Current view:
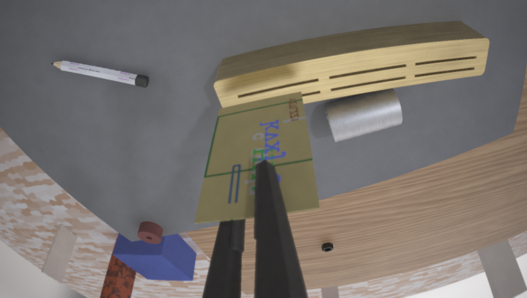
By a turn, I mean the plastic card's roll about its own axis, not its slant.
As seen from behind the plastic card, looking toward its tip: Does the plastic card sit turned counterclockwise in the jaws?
no
